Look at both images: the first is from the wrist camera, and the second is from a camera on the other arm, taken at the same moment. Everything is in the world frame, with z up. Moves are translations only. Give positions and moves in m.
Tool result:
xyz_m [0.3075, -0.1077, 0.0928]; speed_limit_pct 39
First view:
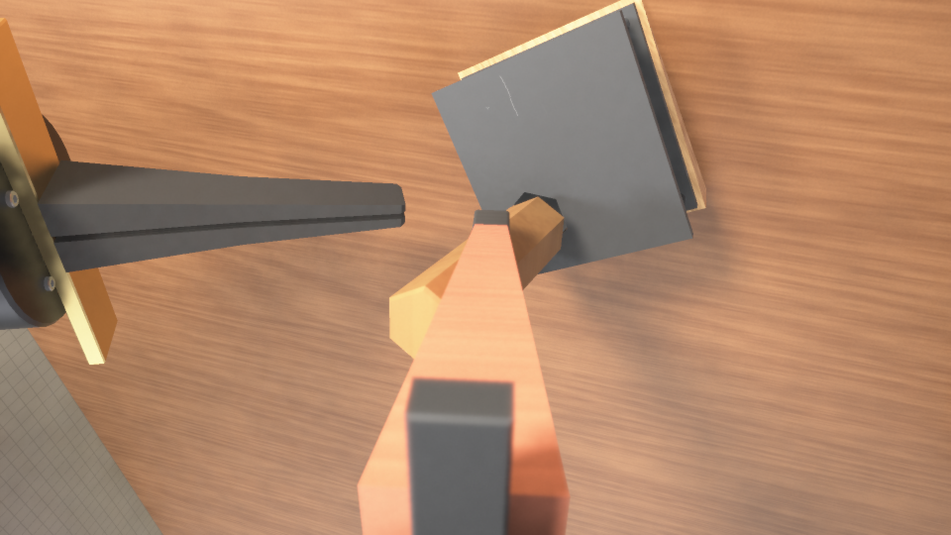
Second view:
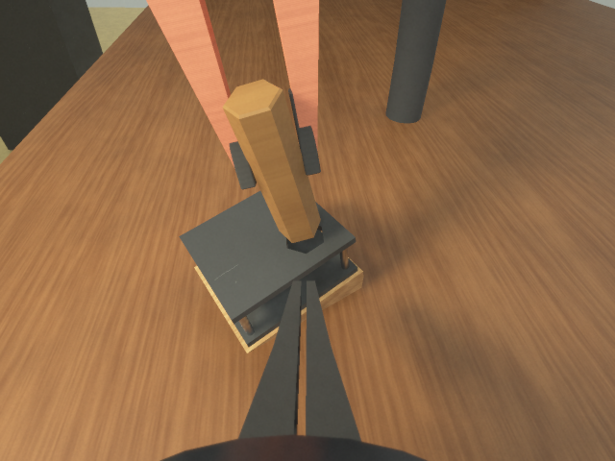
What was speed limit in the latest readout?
39%
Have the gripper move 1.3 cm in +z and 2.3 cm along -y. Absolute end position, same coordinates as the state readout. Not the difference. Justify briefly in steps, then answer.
Now at [0.3075, -0.1077, 0.0928]
Move by [0.0000, -0.0230, 0.0130]
x: 0.3075 + 0.0000 = 0.3075
y: -0.1077 - 0.0230 = -0.1307
z: 0.0928 + 0.0130 = 0.1058
=> [0.3075, -0.1307, 0.1058]
